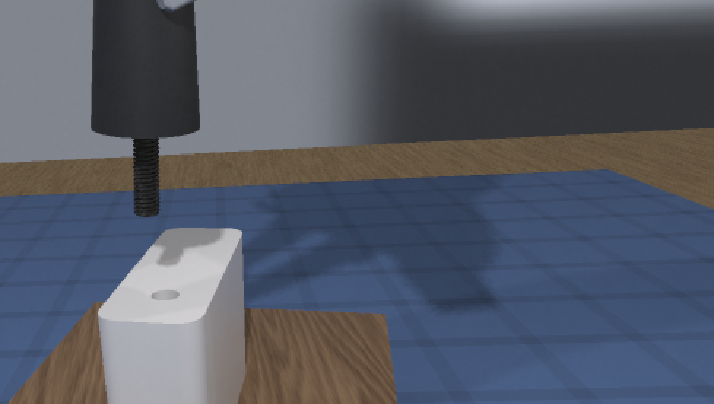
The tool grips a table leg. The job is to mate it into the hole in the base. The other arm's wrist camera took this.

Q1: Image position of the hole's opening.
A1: (165, 295)
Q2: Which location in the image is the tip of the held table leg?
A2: (146, 213)
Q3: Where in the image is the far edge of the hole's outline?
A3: (164, 289)
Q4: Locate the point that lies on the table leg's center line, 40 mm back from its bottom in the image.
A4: (144, 27)
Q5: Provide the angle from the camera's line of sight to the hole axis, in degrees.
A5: 67.4°
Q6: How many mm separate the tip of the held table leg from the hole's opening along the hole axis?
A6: 21.9 mm
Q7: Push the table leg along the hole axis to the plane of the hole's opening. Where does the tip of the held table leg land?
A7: (153, 301)
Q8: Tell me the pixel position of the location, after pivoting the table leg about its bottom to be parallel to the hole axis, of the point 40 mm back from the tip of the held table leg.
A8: (132, 27)
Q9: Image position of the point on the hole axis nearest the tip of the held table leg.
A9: (159, 208)
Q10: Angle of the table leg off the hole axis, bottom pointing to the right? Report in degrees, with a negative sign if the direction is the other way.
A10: -3.4
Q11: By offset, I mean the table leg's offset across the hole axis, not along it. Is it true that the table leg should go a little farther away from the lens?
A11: Yes
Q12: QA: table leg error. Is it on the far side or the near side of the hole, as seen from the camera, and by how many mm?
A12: Near side, 3.4 mm
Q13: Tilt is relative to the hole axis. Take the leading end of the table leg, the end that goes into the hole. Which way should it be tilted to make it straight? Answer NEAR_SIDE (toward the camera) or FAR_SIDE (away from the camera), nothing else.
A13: NEAR_SIDE
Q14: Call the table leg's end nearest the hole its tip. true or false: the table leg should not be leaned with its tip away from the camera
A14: true
